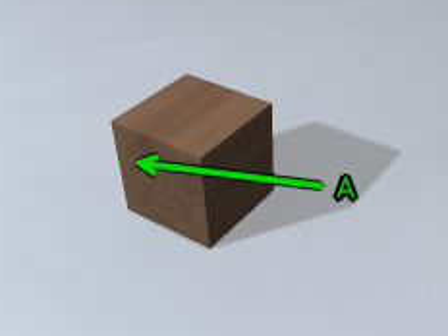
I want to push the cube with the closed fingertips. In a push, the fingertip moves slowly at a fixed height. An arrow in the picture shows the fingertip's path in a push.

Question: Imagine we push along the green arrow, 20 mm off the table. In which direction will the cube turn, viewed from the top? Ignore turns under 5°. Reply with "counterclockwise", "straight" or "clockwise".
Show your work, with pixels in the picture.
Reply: The push goes from [320, 185] to [139, 163].
In the picture, it goes mostly left.
The center of mass is at [197, 157]. Projected to the push's height, it's at [195, 134].
The push's line passes below the center of mass.
Pushing left, below the center of mass, turns it clockwise.
Answer: clockwise
